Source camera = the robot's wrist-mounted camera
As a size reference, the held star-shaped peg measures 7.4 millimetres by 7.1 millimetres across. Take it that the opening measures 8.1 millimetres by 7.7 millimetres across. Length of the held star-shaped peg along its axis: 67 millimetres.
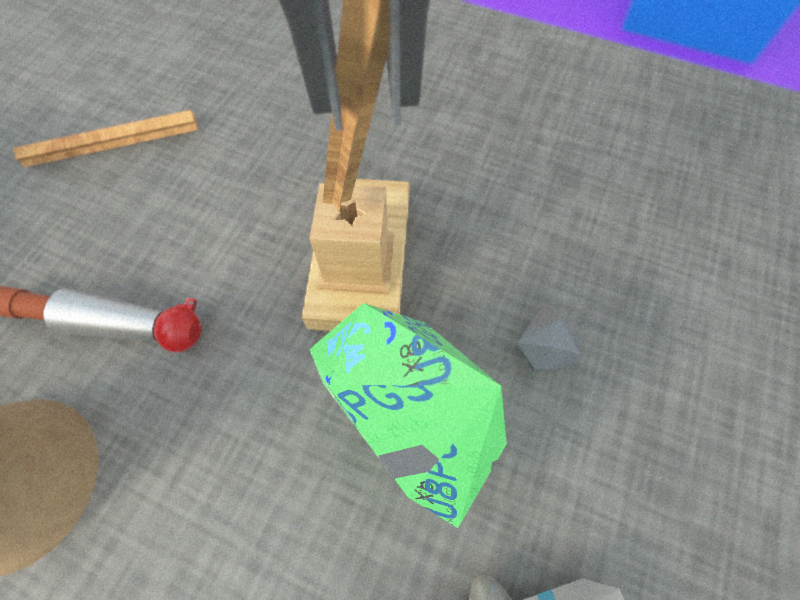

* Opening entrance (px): [348, 212]
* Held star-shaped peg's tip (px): [335, 197]
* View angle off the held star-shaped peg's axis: 23°
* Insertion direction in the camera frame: [0.01, 0.41, 0.91]
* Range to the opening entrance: 12.8 cm
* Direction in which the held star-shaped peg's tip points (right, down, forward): [-0.19, 0.18, 0.97]
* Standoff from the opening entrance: 6.2 mm
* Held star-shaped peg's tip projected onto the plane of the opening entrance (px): [338, 211]
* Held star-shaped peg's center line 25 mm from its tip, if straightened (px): [321, 124]
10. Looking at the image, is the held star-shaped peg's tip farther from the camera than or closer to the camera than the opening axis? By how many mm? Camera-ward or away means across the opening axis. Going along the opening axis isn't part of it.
0.9 mm farther
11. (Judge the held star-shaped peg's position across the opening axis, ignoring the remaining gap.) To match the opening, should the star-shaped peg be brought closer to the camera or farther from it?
Closer
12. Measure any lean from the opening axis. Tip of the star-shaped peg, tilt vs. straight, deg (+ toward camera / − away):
-16°
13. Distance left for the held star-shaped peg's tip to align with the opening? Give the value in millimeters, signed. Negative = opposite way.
-2.6
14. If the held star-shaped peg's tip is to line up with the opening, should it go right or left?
Right
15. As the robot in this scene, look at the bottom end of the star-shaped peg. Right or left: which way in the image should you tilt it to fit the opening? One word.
right
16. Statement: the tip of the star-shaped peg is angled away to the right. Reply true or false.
false
